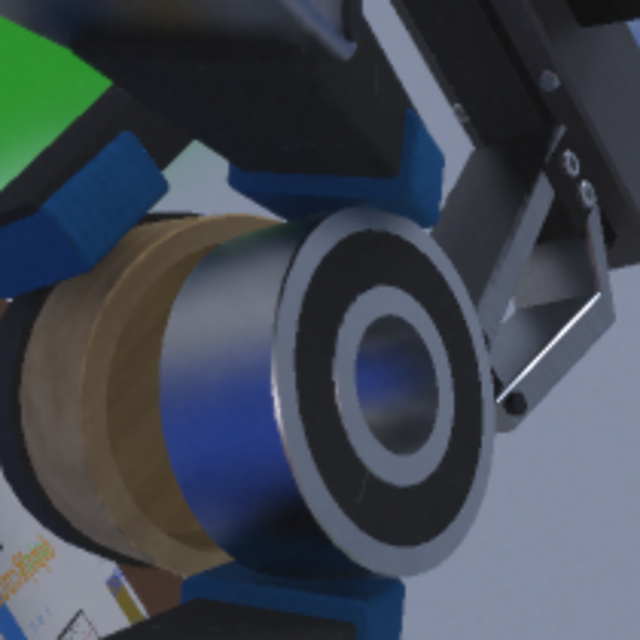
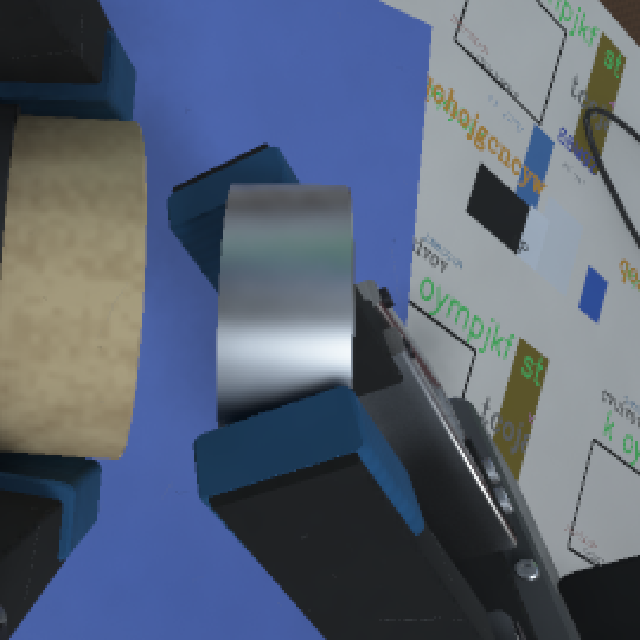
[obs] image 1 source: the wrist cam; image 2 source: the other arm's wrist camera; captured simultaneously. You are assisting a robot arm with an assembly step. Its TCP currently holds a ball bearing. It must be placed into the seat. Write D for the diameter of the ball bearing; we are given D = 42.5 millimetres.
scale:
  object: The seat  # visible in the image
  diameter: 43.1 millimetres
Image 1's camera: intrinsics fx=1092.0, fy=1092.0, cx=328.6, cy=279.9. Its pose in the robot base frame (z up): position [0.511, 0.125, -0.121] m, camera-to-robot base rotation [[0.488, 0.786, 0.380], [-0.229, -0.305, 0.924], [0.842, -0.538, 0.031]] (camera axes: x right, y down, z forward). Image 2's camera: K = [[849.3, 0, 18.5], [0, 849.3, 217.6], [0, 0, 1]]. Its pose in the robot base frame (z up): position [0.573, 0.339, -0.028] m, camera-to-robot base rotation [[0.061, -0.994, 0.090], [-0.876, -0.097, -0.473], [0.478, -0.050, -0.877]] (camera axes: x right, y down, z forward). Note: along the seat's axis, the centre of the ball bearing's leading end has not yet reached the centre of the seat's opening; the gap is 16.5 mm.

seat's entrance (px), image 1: x=247, y=396
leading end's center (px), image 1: x=288, y=400
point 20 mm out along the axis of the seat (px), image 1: x=339, y=407
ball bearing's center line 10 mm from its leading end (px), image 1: x=352, y=391
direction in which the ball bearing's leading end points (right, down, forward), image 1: [-0.77, 0.18, 0.61]
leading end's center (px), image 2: x=229, y=320
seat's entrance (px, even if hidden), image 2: x=126, y=287
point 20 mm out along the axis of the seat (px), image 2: x=258, y=296
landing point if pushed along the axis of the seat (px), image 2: x=122, y=313
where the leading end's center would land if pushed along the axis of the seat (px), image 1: x=215, y=391

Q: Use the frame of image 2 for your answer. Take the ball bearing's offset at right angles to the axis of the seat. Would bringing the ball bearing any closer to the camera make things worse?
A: No

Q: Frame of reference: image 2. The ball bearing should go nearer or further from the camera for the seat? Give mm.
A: Nearer, 3.5 mm.

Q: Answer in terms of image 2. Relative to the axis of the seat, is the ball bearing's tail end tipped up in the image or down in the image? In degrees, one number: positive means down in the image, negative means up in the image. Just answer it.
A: -0.6

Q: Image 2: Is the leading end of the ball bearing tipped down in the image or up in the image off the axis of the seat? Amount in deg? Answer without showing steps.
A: 0.6° down

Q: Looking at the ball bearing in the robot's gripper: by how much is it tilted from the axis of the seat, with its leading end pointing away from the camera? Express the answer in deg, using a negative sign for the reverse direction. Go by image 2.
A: 15.9

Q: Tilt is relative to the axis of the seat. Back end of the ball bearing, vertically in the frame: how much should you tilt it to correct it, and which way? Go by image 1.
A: 11.2°, down

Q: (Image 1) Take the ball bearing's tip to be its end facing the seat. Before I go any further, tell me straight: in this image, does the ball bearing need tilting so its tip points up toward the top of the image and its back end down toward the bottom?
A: Yes

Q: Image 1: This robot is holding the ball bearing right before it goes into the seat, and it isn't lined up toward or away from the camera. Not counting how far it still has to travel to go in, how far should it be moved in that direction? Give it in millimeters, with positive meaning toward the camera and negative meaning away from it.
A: -5.3 mm
